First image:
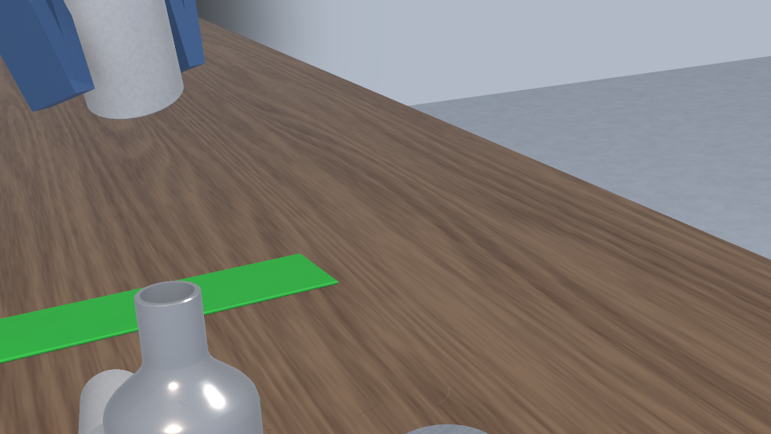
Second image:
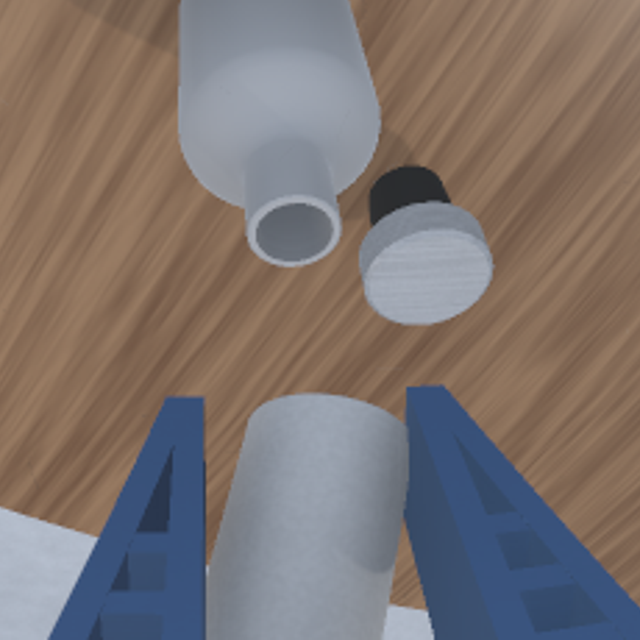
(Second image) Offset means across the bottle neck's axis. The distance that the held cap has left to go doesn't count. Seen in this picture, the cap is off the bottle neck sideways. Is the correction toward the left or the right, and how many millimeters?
Toward the left, 1.0 mm
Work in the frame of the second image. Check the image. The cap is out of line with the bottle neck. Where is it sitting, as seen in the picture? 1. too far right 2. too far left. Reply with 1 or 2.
1
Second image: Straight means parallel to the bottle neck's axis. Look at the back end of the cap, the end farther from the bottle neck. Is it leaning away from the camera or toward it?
Away
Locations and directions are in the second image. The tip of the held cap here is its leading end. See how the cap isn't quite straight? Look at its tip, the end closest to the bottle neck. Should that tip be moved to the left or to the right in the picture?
Left
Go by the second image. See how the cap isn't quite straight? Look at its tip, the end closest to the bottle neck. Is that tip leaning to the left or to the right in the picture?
Right
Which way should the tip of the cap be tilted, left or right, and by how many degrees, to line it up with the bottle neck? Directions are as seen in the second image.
Left, 16 degrees
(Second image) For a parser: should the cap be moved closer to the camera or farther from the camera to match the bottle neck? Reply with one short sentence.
It should be moved farther from the camera.
